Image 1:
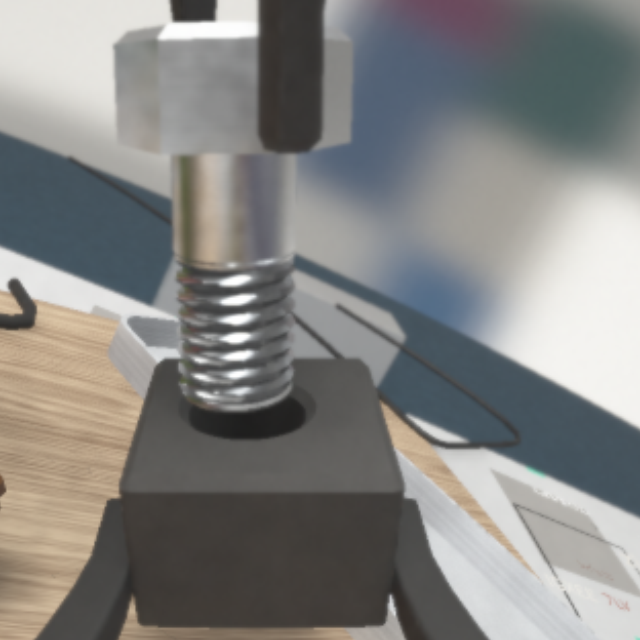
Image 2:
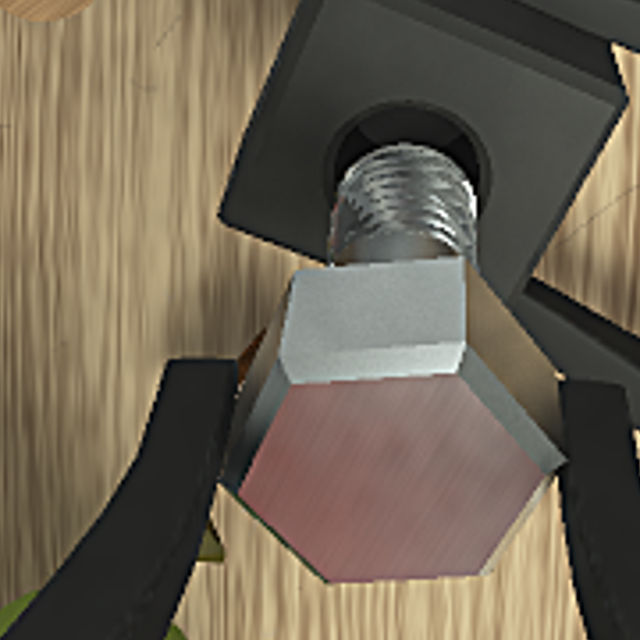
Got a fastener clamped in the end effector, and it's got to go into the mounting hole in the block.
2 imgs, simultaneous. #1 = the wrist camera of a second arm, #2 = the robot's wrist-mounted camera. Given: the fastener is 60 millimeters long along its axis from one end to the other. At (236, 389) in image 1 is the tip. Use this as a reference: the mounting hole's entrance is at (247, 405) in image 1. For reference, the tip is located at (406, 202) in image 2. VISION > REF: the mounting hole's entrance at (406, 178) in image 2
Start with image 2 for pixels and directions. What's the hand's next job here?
Shift the fastener 2.0 mm toward the viewer. Then slide it straight in.
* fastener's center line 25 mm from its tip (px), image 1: (234, 249)
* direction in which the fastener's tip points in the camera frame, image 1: [0.00, 0.87, 0.49]
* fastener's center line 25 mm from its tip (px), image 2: (400, 298)
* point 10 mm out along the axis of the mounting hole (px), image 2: (404, 212)
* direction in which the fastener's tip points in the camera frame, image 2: [0.04, -0.48, 0.88]
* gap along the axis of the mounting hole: 3.6 mm
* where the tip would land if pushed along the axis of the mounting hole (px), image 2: (406, 190)
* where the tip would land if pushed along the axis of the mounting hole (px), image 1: (237, 407)
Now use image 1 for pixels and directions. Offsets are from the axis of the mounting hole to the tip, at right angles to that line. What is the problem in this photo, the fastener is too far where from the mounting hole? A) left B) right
A
